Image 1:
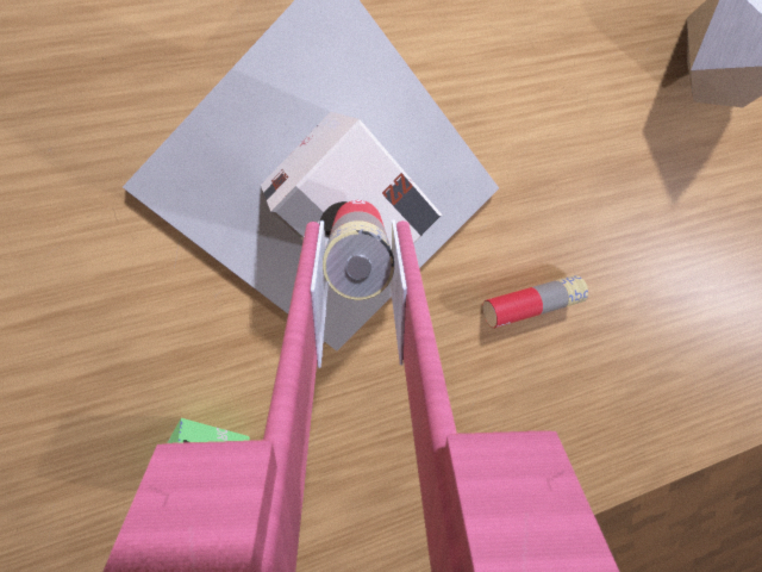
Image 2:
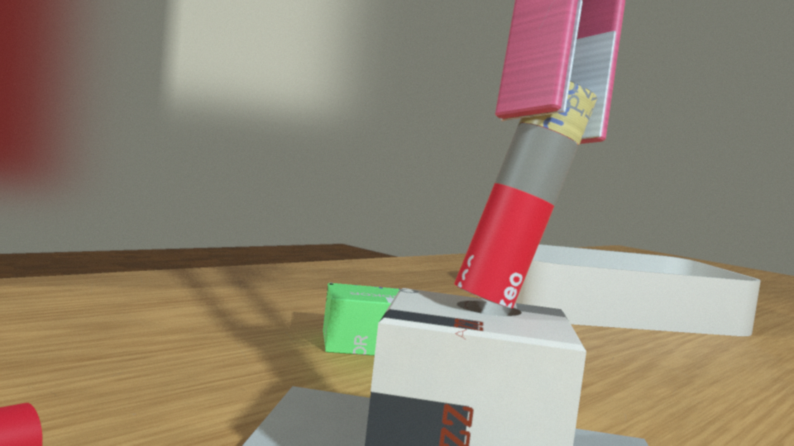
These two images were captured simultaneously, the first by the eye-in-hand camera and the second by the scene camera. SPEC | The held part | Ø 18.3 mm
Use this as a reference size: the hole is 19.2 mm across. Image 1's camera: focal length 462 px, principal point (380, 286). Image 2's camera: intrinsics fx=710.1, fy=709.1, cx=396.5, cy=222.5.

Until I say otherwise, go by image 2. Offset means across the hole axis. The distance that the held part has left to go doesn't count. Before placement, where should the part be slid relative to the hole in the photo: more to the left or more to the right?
It should be slid more to the right.
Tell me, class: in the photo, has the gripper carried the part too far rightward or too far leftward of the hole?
It has carried it too far leftward.
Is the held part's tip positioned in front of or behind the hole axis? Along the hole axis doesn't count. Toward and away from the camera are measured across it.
in front
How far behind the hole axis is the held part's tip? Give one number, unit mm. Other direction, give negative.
-4.9
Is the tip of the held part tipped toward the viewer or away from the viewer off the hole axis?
toward
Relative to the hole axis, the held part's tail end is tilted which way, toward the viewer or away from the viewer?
away
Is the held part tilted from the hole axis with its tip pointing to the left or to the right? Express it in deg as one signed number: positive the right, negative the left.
-15
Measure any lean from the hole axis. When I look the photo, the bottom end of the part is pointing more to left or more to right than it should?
left
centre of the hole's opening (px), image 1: (343, 225)
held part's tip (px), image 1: (358, 223)
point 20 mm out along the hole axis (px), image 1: (356, 241)
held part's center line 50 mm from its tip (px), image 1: (358, 252)
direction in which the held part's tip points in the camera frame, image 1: [-0.05, -0.29, 0.95]
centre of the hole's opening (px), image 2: (489, 308)
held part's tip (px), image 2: (483, 296)
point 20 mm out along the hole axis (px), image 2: (497, 241)
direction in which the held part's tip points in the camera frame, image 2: [-0.37, 0.93, 0.01]
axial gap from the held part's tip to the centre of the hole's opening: 4.0 mm
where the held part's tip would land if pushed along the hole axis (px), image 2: (481, 310)
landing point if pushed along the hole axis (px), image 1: (355, 220)
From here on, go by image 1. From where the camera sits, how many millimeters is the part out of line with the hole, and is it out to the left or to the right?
5.1 mm, to the right
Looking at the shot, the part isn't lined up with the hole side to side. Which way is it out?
Right
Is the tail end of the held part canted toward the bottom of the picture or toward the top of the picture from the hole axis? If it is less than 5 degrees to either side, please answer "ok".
up
